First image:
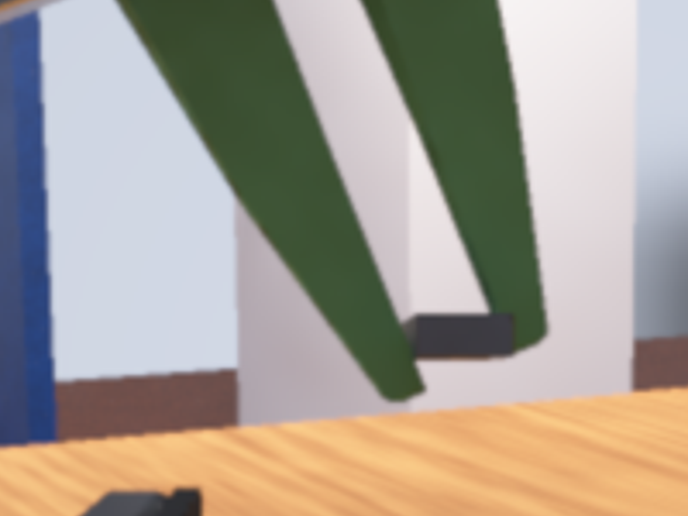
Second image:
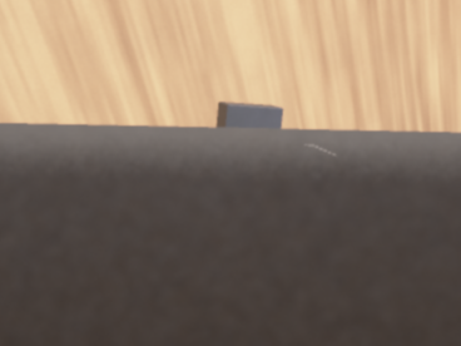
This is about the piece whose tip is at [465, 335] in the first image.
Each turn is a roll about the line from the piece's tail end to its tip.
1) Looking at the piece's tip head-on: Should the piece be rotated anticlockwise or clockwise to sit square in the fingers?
anticlockwise
